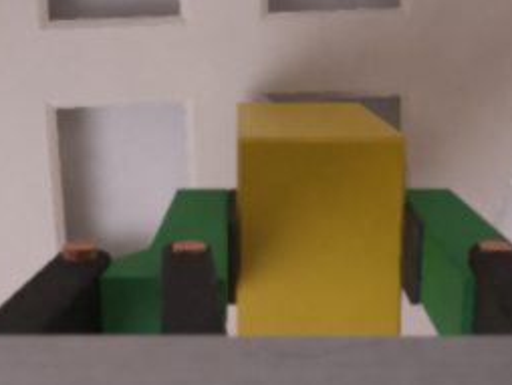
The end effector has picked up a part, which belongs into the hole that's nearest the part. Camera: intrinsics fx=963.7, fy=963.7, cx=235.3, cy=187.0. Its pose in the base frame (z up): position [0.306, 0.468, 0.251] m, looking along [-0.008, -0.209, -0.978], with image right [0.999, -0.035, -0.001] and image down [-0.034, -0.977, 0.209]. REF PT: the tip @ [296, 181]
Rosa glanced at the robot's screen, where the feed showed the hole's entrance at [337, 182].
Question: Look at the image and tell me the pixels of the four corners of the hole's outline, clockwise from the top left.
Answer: [271, 101], [402, 96], [401, 260], [275, 265]

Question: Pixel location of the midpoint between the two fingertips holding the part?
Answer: [312, 225]

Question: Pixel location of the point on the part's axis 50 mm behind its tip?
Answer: [312, 226]

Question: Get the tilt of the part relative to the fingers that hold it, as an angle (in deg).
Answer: 3°

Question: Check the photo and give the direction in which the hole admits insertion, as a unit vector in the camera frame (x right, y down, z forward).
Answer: [0.00, -0.21, 0.98]

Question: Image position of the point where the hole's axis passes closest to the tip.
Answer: [339, 186]

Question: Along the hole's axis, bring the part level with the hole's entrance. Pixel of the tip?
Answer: [295, 177]

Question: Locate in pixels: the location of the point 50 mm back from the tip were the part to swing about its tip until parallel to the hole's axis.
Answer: [312, 235]

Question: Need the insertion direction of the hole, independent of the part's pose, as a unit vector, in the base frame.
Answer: [0.00, 0.00, -1.00]

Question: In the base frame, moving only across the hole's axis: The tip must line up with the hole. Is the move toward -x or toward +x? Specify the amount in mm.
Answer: +x, 10 mm

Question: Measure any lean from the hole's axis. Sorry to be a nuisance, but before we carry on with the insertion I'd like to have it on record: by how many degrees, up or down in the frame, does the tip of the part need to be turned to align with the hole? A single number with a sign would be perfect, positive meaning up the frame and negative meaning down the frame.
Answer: +2°

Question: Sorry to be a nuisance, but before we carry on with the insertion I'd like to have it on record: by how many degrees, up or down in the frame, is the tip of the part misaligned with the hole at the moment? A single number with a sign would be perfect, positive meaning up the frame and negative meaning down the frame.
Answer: -2°

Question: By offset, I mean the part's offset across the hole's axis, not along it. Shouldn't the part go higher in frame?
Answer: No

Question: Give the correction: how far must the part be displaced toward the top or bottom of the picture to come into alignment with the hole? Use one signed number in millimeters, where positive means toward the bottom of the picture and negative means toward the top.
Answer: +1 mm

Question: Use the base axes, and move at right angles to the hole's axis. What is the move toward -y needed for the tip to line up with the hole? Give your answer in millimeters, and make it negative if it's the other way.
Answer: 2

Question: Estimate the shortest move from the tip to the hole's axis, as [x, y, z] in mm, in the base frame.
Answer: [10.5, -1.6, 0.0]

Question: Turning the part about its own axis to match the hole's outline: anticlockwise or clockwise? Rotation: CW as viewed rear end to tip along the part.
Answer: Anticlockwise

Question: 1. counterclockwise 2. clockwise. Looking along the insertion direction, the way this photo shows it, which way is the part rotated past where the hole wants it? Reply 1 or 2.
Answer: 2
